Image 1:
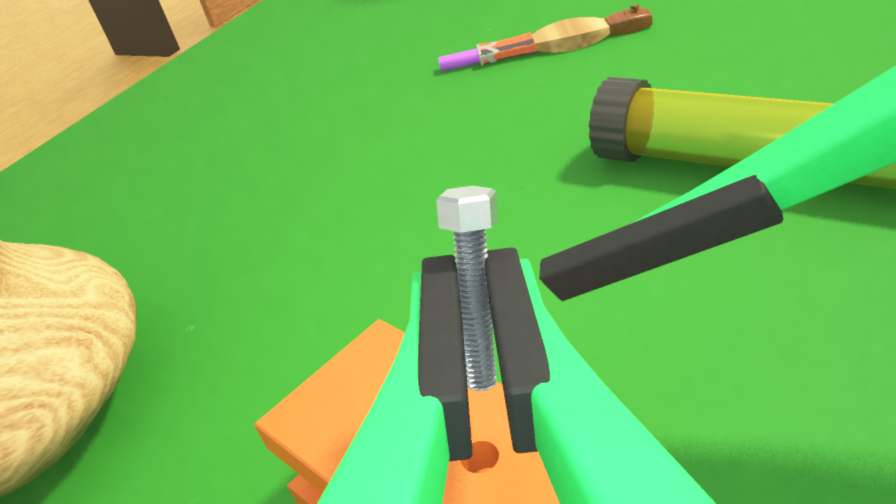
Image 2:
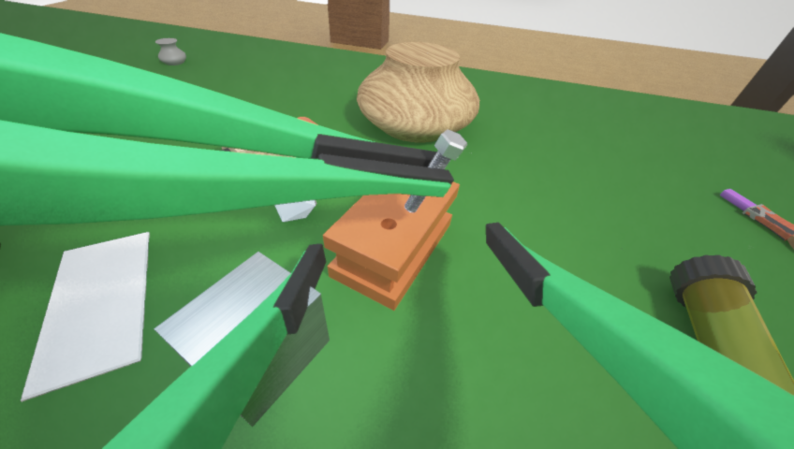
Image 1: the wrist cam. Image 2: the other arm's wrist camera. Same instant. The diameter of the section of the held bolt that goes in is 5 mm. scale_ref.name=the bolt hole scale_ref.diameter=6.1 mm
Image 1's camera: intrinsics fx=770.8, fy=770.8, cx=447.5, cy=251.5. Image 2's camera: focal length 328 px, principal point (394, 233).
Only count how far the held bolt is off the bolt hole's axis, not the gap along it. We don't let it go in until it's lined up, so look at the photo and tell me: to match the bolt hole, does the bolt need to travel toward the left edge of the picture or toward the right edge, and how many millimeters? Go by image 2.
Toward the left edge, 7.3 mm
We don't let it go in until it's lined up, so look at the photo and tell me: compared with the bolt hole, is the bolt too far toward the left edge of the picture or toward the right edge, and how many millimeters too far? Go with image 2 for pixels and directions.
Toward the right edge, 7.3 mm
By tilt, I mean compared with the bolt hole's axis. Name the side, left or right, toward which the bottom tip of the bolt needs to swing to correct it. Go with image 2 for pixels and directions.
right
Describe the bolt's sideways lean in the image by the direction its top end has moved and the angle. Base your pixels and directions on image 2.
Right, 21°
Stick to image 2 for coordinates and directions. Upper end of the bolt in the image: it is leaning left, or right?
right
